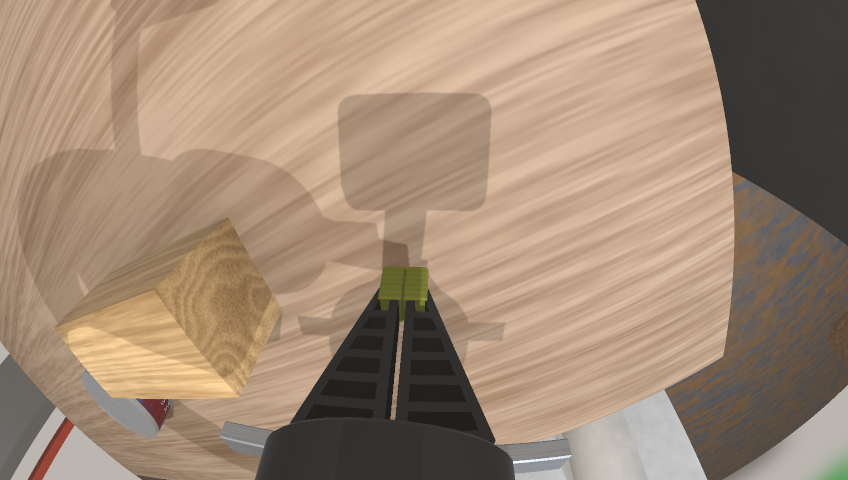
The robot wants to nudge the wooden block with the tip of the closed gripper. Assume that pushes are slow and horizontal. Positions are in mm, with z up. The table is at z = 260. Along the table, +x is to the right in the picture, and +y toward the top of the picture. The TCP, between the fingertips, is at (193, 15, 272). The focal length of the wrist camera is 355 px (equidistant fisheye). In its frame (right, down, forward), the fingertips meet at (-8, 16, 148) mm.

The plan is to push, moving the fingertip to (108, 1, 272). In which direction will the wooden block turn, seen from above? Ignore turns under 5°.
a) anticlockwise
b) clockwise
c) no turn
c

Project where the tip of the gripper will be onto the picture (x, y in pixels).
(235, 297)

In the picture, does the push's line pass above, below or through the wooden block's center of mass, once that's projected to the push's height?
Through it

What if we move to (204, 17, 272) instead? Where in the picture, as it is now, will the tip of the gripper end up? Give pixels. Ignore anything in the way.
(431, 276)

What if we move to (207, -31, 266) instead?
(436, 345)
